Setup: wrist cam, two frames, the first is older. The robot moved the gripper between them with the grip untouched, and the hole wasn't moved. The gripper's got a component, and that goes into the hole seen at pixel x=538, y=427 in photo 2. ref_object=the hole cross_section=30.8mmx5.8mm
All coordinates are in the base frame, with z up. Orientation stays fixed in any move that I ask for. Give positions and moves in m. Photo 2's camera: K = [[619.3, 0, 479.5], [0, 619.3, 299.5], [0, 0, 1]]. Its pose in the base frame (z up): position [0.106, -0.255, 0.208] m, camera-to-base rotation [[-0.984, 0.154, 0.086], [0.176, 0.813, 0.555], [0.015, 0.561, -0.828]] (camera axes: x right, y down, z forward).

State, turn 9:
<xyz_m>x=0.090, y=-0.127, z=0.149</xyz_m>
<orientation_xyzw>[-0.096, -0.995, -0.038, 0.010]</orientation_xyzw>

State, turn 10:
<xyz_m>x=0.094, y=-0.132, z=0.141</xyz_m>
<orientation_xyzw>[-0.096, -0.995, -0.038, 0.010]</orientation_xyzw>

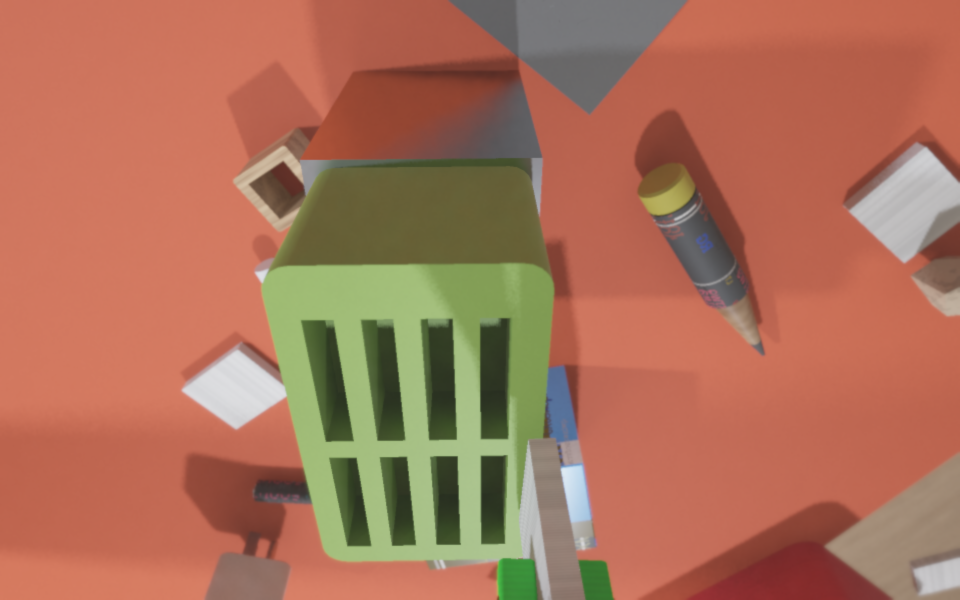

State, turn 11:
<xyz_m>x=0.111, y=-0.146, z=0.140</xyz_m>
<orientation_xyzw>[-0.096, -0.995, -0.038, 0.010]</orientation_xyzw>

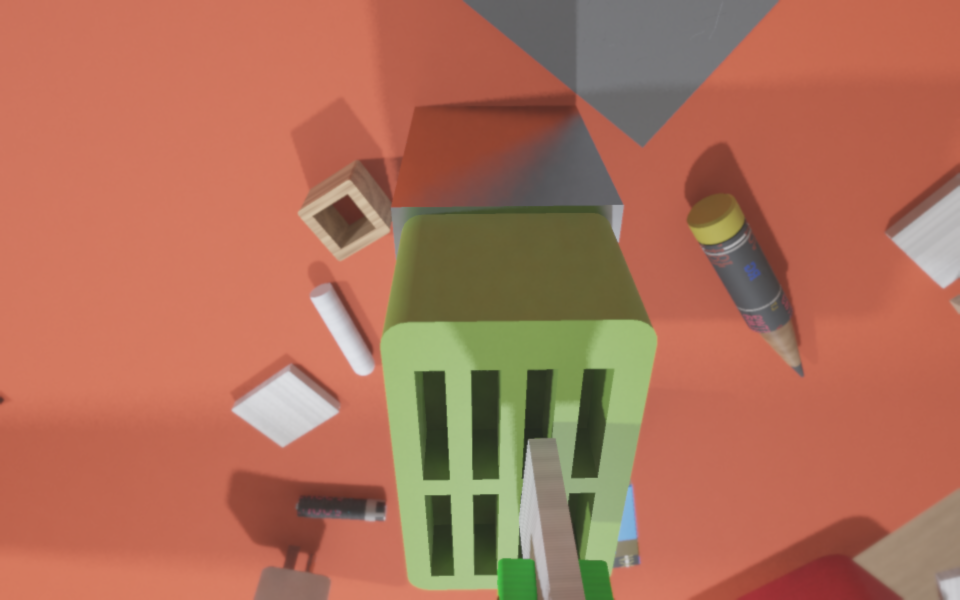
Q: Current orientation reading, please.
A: [-0.096, -0.995, -0.038, 0.010]
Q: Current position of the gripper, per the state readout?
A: x=0.111, y=-0.146, z=0.140
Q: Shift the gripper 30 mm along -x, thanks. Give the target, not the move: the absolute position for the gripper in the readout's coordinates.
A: x=0.081, y=-0.146, z=0.140
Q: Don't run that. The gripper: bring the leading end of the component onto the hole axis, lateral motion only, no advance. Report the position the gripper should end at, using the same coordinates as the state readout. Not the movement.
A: x=0.108, y=-0.159, z=0.140
